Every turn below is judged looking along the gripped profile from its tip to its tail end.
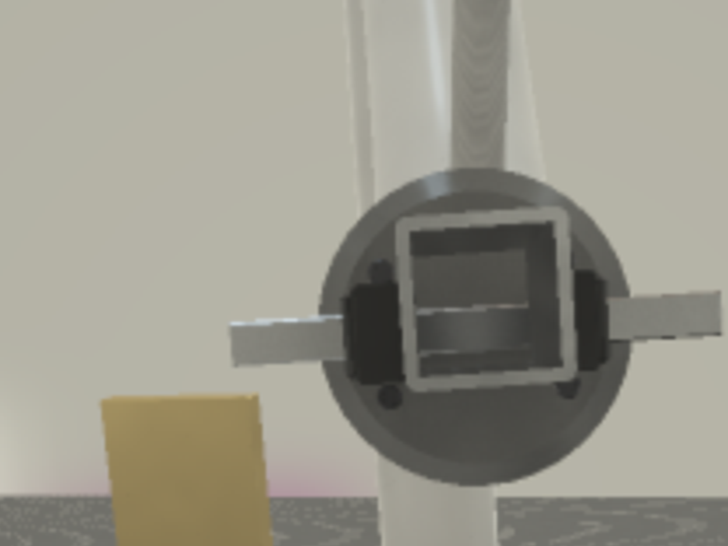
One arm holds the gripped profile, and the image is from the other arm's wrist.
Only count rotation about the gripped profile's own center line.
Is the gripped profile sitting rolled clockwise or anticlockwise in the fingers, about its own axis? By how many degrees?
0.3° anticlockwise
